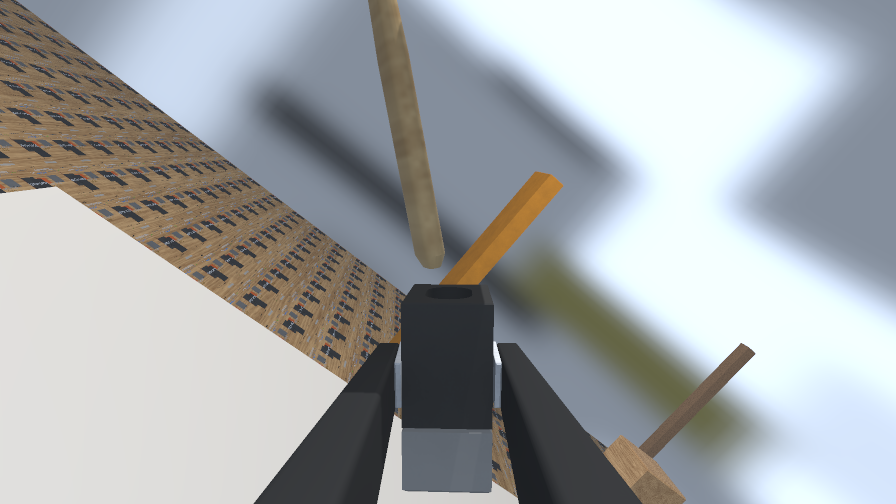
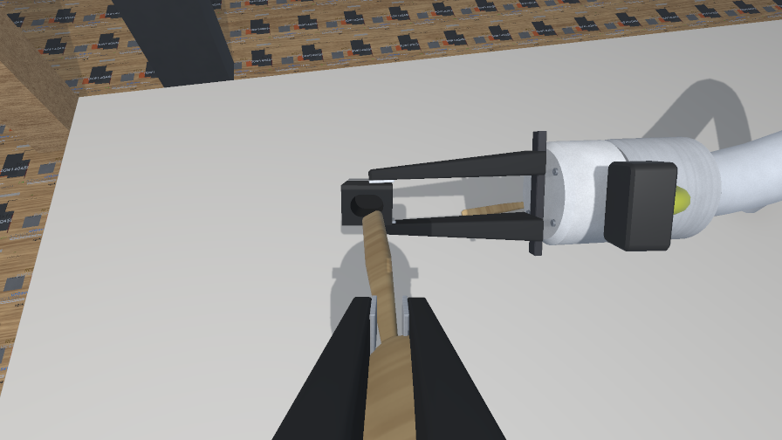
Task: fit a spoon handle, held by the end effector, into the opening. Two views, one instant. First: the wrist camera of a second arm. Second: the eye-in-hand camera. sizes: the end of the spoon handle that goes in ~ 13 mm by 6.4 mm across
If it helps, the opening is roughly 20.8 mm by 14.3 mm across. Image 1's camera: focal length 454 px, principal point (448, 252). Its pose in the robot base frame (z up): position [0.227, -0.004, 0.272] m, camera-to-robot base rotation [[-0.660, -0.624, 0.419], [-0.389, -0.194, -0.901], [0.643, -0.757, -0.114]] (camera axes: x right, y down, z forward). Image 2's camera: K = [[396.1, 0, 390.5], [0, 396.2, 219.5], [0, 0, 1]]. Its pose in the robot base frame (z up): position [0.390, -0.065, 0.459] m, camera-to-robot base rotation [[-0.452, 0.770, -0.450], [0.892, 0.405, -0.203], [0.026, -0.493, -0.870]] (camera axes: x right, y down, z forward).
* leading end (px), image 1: (432, 266)
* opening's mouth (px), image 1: (449, 292)
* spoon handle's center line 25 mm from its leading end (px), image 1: (416, 183)
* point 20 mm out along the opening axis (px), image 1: (449, 228)
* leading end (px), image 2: (372, 216)
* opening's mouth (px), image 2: (366, 205)
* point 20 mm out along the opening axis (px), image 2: (364, 210)
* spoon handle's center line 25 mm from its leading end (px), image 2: (374, 231)
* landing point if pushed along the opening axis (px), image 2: (372, 213)
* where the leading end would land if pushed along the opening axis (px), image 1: (432, 294)

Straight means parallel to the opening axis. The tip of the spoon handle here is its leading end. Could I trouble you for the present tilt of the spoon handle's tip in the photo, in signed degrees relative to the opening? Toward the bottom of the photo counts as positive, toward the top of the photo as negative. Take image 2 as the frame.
-10°

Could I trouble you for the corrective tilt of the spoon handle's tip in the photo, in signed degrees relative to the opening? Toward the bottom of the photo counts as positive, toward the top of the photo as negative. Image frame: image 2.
+10°

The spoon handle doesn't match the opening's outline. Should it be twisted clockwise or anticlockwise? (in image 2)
clockwise

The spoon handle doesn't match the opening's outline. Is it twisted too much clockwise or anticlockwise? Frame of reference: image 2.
anticlockwise

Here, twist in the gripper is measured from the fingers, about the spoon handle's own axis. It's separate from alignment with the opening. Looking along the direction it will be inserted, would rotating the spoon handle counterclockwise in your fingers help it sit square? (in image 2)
No

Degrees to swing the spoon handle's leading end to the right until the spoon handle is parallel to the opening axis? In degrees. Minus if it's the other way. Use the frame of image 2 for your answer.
5

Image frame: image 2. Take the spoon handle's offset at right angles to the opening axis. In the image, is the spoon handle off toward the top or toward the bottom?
Bottom

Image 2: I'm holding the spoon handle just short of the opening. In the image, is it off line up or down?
down

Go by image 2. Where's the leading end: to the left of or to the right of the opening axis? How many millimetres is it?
3.6 mm right

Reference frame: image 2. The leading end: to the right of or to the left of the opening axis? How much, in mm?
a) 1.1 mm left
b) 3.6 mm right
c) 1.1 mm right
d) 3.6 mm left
b
